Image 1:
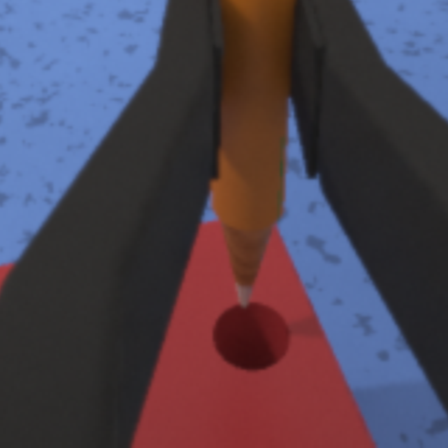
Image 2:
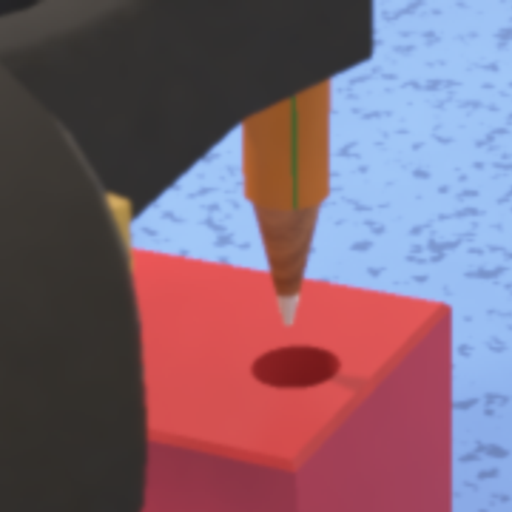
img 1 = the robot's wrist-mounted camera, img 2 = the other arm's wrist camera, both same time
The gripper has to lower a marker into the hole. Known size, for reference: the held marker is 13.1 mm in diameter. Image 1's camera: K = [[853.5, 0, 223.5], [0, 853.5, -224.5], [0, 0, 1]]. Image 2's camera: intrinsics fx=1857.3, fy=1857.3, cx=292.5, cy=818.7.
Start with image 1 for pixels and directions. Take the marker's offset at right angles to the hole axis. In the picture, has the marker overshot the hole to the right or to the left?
It has overshot to the left.
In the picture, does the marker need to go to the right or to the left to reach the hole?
It needs to go to the right.
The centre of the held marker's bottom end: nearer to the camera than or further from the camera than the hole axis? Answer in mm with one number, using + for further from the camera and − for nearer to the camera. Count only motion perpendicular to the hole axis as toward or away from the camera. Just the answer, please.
0.2
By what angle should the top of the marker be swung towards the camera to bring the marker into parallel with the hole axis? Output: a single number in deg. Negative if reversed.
2
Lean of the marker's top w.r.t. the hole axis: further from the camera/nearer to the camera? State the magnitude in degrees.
2° further
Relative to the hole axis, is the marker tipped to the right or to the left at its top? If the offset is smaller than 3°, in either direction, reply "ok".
ok
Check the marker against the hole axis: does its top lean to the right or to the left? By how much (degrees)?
1° right
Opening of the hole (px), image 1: (251,335)
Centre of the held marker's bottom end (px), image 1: (244,303)
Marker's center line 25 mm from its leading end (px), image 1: (248,184)
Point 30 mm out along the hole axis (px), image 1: (253,198)
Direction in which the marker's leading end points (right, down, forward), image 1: [-0.03, 0.98, 0.21]
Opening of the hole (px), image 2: (295,366)
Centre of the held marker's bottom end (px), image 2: (288,323)
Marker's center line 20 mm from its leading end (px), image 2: (286,198)
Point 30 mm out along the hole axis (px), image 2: (284,182)
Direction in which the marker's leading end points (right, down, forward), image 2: [0.01, 0.76, 0.65]
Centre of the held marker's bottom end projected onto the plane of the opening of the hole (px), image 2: (290,363)
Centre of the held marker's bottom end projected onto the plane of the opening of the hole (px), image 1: (243,333)
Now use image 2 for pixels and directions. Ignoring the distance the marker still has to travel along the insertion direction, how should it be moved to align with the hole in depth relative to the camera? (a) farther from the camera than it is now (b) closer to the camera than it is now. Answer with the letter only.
b
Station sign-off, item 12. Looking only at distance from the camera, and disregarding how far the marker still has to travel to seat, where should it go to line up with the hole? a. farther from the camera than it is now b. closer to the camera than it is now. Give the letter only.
b
